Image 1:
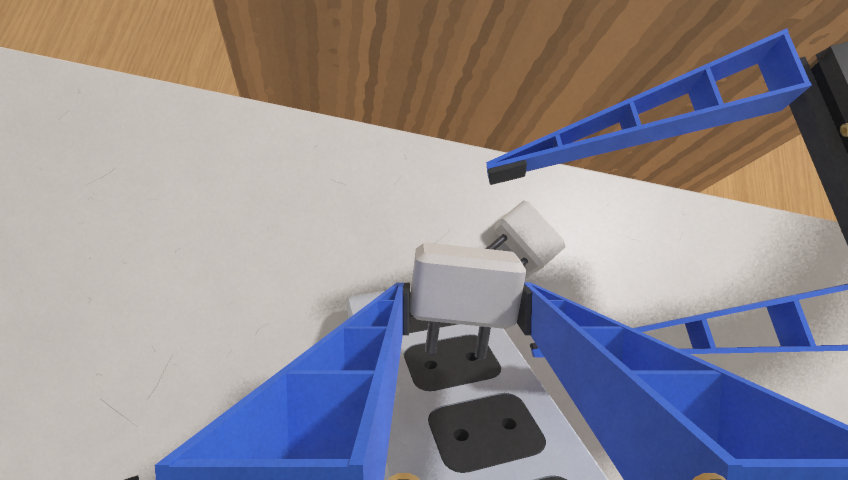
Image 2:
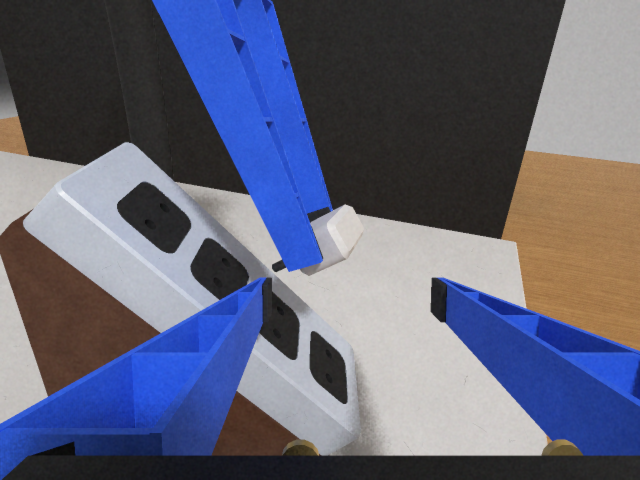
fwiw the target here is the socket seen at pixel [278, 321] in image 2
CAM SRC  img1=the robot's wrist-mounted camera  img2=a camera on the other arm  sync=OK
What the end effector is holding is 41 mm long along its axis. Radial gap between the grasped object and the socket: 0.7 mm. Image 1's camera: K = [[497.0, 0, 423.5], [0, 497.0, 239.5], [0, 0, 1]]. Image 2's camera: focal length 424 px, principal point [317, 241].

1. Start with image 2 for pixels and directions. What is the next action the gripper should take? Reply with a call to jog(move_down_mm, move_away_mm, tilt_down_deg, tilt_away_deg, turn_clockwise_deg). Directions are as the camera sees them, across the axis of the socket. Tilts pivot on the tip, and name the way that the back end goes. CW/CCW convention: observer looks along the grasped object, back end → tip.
jog(23.9, 3.2, -11, 6, -16)

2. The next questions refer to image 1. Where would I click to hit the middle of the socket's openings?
[451, 360]

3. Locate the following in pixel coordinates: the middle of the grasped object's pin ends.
[455, 354]

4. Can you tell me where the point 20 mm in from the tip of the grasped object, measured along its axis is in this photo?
[462, 306]

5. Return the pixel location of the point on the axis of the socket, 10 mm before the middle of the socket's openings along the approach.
[451, 342]

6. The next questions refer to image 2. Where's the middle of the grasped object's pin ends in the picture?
[281, 261]

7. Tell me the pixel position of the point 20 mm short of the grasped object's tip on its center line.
[313, 245]

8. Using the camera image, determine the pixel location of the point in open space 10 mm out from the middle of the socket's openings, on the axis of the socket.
[292, 311]

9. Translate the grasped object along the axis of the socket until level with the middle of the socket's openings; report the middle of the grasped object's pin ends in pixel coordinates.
[248, 286]

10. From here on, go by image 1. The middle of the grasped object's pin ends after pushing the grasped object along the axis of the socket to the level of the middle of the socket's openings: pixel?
[454, 400]
